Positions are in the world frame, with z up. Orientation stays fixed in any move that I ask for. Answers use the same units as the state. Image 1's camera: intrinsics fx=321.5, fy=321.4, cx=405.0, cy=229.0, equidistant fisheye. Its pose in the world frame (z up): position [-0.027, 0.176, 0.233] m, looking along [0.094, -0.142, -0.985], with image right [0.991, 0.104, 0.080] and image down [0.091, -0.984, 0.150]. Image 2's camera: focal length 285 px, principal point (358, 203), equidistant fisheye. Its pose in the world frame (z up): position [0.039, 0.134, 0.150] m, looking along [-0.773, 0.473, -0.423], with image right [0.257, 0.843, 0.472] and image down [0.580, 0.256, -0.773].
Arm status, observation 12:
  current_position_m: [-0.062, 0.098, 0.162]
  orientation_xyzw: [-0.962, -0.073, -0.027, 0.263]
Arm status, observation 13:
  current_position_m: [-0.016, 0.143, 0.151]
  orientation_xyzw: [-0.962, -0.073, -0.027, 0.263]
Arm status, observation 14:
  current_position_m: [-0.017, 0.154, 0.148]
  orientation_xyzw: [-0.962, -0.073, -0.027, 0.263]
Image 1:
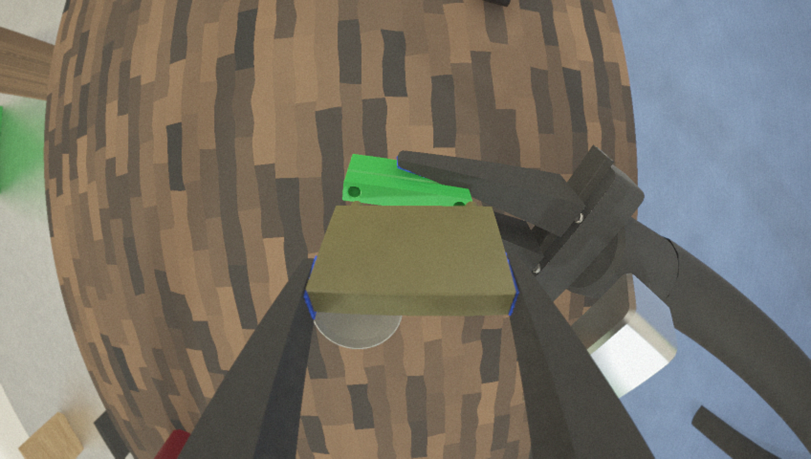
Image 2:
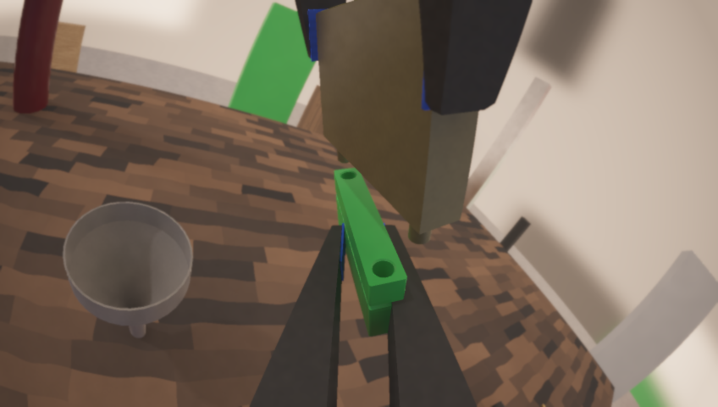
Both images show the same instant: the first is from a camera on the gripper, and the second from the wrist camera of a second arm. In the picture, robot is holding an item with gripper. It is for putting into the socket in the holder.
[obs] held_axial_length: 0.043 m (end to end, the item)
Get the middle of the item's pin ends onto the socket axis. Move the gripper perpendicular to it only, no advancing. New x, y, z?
[-0.019, 0.152, 0.147]
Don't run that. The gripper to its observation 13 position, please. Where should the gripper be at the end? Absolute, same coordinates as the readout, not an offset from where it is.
[-0.016, 0.143, 0.151]
